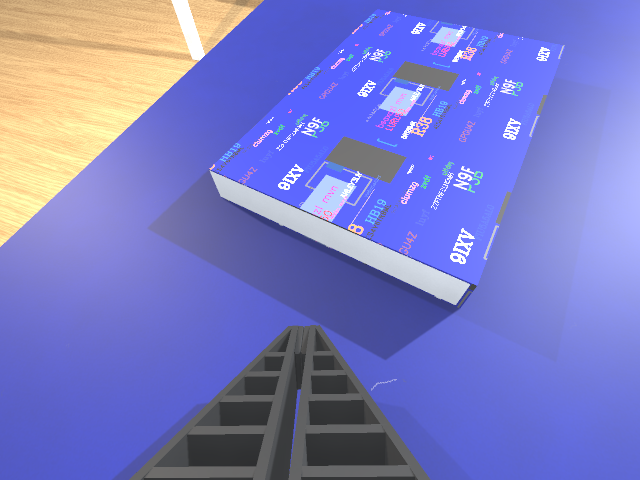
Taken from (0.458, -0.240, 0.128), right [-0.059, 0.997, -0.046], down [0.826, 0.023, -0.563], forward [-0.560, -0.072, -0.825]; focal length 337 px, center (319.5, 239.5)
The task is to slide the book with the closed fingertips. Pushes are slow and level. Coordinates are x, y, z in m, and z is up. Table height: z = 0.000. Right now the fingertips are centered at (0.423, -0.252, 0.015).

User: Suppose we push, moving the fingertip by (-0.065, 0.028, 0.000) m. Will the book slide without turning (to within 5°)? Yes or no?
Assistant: Yes

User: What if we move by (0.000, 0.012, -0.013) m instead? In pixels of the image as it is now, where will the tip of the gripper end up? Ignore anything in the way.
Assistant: (340, 355)
